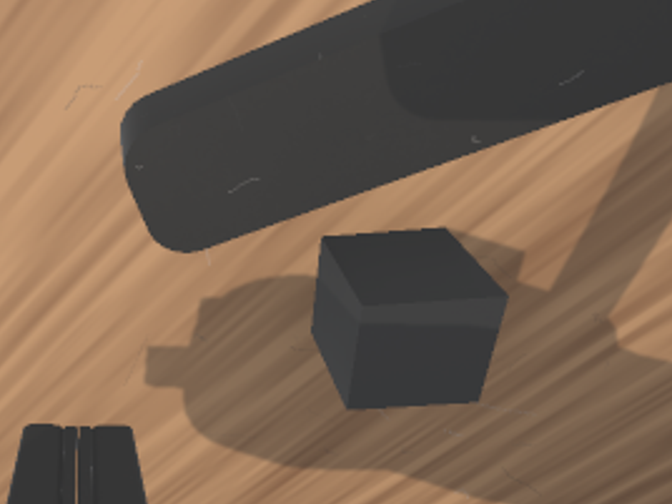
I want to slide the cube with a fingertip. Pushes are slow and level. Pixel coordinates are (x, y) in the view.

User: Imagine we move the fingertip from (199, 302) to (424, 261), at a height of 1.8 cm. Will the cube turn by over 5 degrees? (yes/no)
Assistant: yes
